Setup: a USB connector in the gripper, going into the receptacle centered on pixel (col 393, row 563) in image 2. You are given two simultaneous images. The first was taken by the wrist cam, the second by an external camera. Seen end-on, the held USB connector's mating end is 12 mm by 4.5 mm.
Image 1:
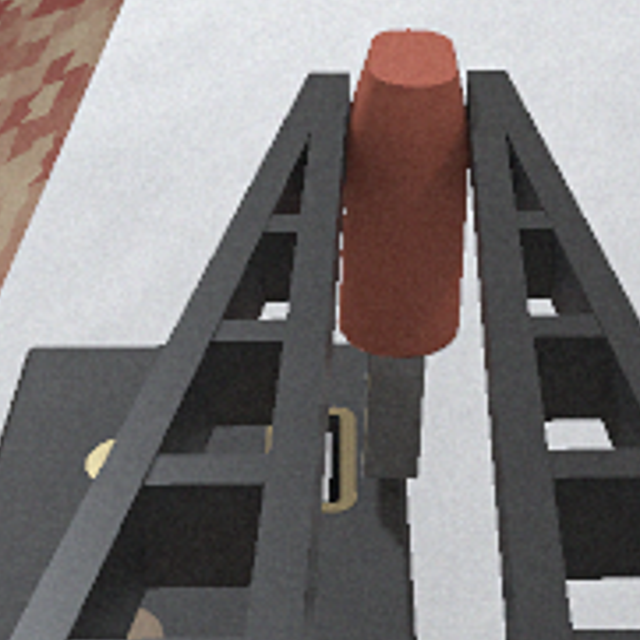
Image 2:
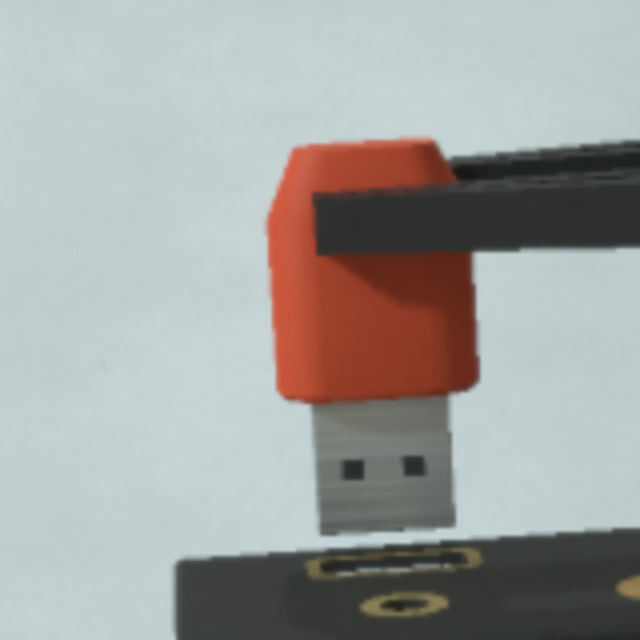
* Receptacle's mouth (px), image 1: [310, 457]
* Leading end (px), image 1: [391, 437]
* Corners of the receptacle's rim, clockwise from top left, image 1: [282, 415], [341, 414], [341, 503], [277, 504]
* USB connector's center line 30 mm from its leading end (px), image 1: [410, 98]
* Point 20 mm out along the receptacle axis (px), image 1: [313, 234]
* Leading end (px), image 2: [387, 527]
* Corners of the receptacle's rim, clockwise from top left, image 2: [319, 561], [464, 551], [469, 565], [321, 575]
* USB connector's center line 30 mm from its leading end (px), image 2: [366, 185]
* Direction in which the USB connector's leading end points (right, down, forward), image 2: [0.06, 0.99, 0.15]
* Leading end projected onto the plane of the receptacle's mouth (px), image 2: [388, 546]
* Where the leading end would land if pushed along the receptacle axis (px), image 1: [390, 455]

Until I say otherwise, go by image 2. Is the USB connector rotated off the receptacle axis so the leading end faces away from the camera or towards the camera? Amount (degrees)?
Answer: Towards, 2 degrees

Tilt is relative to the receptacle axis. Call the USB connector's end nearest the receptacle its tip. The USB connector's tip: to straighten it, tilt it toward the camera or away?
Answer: Away, by 2°.

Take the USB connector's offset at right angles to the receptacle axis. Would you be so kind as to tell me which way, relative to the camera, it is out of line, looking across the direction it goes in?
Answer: Away from the camera

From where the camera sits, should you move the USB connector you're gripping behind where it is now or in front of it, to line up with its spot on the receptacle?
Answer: In front

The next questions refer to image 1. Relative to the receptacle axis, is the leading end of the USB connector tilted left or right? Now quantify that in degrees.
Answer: Left, 2 degrees

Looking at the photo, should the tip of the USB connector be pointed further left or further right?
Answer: It should be pointed further right.

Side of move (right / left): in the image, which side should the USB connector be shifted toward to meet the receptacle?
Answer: Left

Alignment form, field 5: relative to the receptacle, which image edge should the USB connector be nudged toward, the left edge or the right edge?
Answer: Left edge
